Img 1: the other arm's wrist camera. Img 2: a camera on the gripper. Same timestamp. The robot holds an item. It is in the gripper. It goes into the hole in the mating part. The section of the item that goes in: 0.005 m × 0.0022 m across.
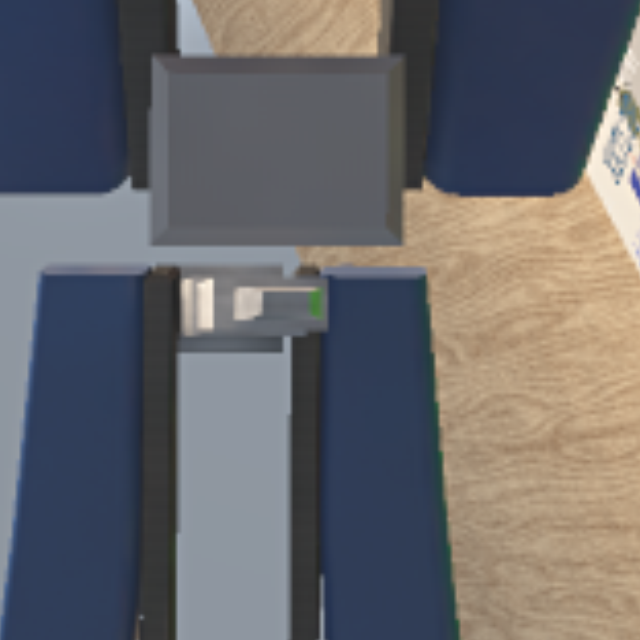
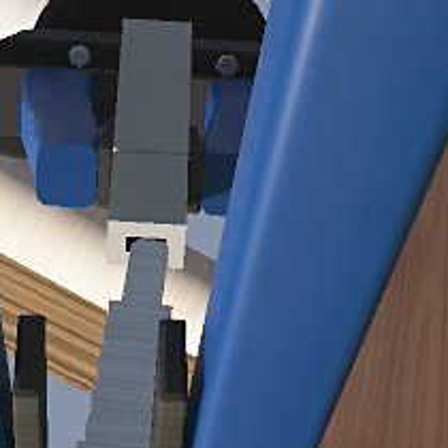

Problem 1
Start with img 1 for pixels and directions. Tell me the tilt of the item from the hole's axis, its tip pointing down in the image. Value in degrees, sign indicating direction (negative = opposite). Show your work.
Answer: Tip at (286, 302)
50 mm back along its center line: (240, 307)
If it were straight, that would be at (284, 260)
The difference has a component of 46.4 px down in the image
At about 12.25 px/mm, that's 46.4 / 12.25 = 3.8 mm
Its back end leans asin(3.8 / 50) = 4° that way, so its tip points up in the image
=> -4
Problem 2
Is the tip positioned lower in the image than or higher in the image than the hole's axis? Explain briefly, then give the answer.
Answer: Tip at (286, 302), hole at (277, 137)
Gap along the axis ≈ 11.7 mm
Pushed straight in, it lands at (286, 316)
Its miss has a component of 178.9 px down in the image
Scale that way ≈ 16.54 px/mm
Offset = 178.9 / 16.54 = 10.8 mm
=> lower
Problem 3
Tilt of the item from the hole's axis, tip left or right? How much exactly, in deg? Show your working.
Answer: Tip at (286, 302)
50 mm back along its center line: (240, 307)
If it were straight, that would be at (284, 260)
The difference has a component of 43.5 px left
At about 12.18 px/mm, that's 43.5 / 12.18 = 3.6 mm
Its back end leans asin(3.6 / 50) = 4° that way, so its tip points right
=> 4 degrees right
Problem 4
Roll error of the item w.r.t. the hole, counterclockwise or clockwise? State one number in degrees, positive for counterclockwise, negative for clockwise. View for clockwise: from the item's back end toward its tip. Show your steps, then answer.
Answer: Across its tip, its midline runs from (286, 313) to (286, 292)
Matched to the hole, that would run from (286, 313) to (286, 292)
So it's rolled about 0°
=> 0
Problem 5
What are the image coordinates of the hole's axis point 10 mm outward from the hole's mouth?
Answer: (277, 135)
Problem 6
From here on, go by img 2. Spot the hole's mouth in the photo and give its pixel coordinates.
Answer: (145, 245)
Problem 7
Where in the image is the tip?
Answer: (151, 244)
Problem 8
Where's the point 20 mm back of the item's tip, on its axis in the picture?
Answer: (134, 344)
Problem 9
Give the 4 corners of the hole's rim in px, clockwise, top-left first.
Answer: (126, 236), (166, 238), (165, 253), (125, 251)
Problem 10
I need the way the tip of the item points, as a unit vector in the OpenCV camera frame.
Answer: [0.09, -0.72, 0.69]
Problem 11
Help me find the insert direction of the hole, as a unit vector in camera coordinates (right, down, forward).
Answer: [0.02, -0.77, 0.63]
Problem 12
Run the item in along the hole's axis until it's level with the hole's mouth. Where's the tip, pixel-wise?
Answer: (153, 186)
